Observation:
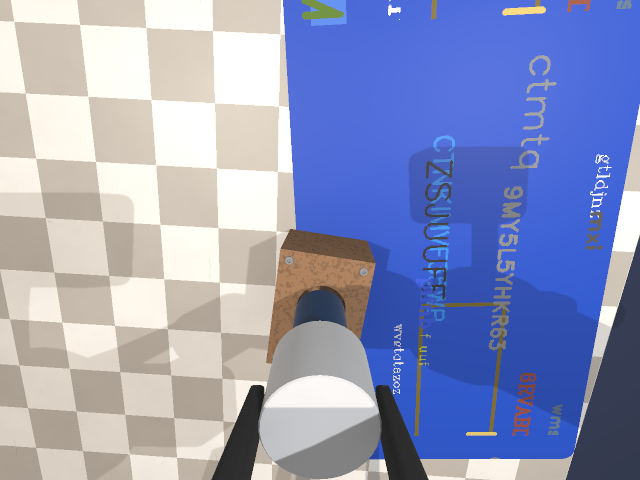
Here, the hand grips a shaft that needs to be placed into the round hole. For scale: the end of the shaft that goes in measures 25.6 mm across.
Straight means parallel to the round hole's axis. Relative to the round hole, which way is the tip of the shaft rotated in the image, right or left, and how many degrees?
Left, 2 degrees
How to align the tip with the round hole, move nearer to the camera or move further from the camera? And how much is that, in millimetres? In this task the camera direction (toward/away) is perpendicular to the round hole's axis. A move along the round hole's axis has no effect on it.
3 mm further
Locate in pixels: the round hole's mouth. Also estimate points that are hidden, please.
[321, 308]
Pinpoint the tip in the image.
[319, 312]
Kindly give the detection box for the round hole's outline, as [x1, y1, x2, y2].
[296, 285, 345, 330]
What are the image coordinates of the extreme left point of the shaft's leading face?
[295, 311]
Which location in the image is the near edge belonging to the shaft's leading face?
[321, 289]
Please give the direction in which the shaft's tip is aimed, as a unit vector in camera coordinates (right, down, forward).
[0.00, -0.24, 0.97]
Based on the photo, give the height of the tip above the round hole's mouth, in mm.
10
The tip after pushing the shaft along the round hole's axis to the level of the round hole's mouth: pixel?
[320, 304]
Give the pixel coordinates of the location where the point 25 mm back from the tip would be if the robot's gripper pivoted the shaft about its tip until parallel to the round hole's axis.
[318, 338]
